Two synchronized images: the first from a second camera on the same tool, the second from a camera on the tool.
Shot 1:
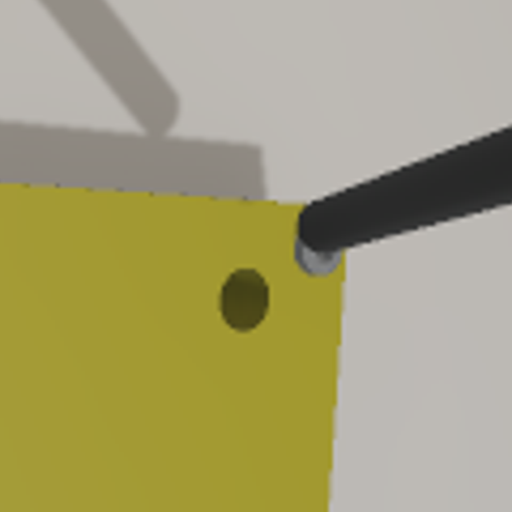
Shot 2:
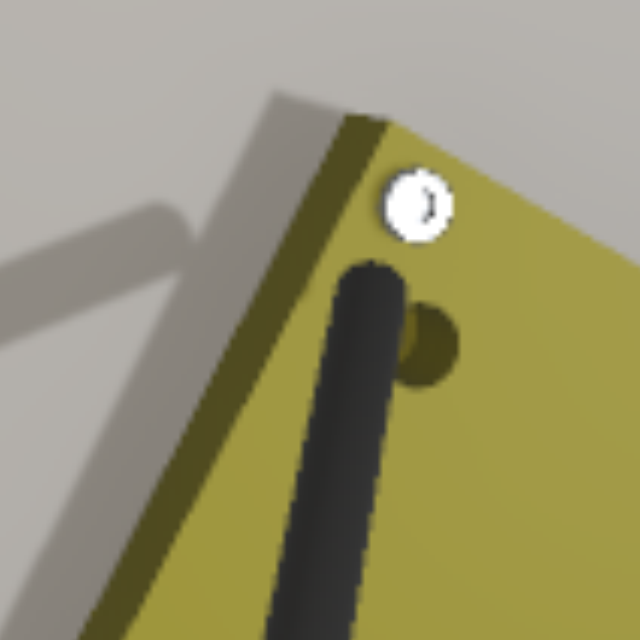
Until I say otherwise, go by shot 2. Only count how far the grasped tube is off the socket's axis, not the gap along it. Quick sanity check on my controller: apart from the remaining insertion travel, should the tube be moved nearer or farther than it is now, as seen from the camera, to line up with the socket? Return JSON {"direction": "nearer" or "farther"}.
{"direction": "farther"}

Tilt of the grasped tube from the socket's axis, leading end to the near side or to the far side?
Far side

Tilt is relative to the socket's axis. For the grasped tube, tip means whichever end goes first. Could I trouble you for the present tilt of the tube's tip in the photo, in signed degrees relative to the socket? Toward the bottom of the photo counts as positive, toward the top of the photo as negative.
-27°

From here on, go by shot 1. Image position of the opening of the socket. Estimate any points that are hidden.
[244, 299]

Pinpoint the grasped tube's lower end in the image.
[323, 226]

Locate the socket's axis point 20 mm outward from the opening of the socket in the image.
[356, 314]

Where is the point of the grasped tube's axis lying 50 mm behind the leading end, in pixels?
[451, 185]

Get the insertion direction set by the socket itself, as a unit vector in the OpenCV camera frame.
[-0.70, -0.08, 0.71]

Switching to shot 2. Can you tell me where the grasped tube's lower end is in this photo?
[371, 294]

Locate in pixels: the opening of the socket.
[418, 346]

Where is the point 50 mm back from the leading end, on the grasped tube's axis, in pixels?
[313, 607]

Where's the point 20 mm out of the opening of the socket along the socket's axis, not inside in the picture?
[482, 373]

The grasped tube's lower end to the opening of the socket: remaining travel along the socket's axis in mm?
11.6 mm

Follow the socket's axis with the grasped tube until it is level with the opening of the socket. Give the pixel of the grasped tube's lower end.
[338, 281]

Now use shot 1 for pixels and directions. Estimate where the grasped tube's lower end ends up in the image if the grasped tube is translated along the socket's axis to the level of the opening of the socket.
[259, 221]

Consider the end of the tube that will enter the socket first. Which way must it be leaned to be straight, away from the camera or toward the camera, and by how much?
Toward the camera, 29°
